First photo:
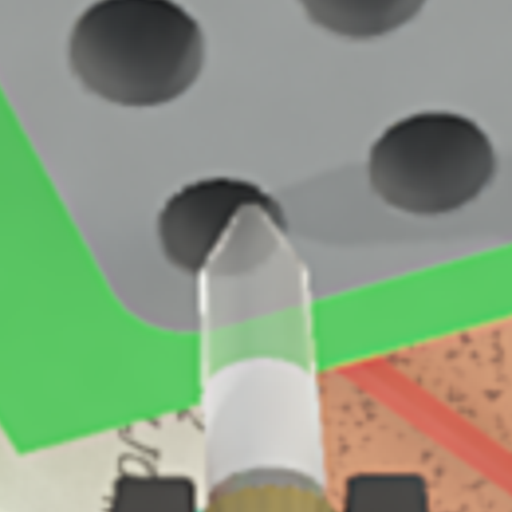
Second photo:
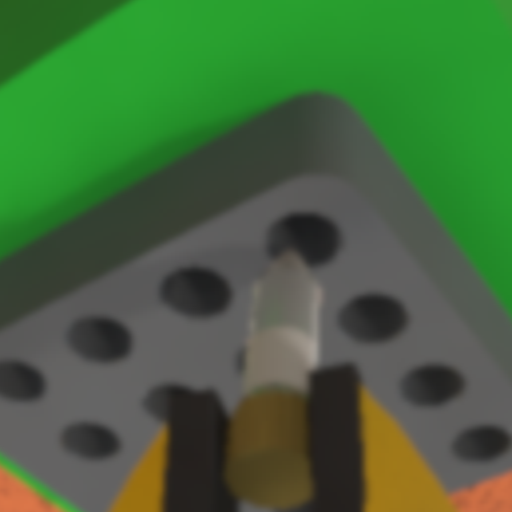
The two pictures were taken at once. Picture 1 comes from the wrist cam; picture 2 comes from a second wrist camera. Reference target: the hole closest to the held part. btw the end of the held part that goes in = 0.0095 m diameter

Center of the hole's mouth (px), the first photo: [221, 230]
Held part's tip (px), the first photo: [250, 213]
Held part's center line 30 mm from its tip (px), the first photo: [264, 469]
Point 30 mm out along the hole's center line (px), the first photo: [226, 459]
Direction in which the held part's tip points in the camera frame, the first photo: [-0.06, -0.73, 0.68]
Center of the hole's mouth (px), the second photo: [303, 242]
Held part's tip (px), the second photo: [289, 256]
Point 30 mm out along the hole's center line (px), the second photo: [303, 392]
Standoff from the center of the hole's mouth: 0.3 mm
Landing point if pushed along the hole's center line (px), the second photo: [289, 255]
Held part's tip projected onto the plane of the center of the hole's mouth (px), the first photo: [250, 211]
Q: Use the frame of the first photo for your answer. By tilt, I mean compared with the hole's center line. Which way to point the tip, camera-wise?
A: Away from the camera.
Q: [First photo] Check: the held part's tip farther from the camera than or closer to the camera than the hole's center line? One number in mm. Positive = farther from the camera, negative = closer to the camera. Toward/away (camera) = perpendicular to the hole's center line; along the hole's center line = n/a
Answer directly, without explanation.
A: -2.1
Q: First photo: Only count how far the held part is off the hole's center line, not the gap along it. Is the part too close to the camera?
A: Yes.
